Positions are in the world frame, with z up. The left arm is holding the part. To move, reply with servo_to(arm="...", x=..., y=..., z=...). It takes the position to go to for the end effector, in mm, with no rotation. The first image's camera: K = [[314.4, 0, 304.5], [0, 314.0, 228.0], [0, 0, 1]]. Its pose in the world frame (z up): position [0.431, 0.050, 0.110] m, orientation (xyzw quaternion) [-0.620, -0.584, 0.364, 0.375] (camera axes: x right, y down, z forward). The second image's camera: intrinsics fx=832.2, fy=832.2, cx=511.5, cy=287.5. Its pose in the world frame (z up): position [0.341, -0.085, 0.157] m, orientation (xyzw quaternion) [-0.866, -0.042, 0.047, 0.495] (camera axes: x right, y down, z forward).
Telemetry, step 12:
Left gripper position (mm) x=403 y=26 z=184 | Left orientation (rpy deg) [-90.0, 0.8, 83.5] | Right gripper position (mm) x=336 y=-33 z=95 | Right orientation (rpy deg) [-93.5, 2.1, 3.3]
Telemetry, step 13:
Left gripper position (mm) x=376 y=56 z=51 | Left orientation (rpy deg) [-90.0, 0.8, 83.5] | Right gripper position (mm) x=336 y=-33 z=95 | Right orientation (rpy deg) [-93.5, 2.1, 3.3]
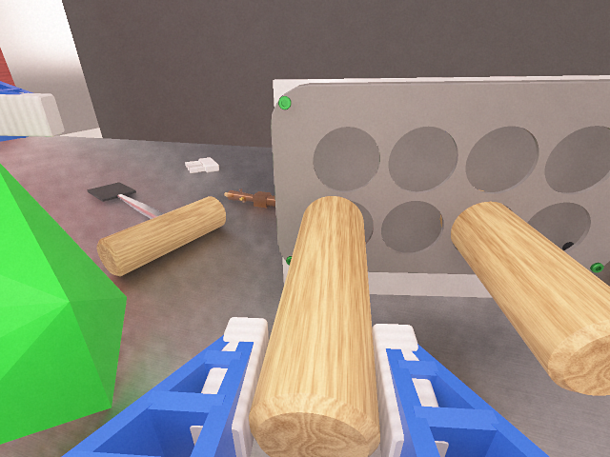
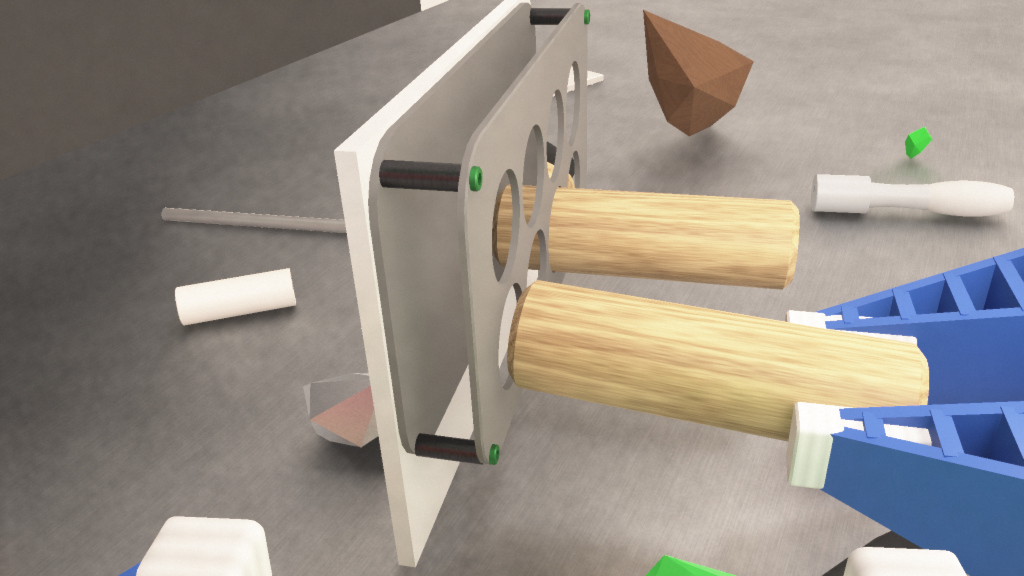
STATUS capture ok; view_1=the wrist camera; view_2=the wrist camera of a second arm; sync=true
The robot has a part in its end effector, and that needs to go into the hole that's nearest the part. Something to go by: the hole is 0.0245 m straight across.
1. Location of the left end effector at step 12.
x=403 y=26 z=184
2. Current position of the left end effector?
x=376 y=56 z=51
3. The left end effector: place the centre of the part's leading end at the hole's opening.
servo_to(arm="left", x=373, y=61, z=47)
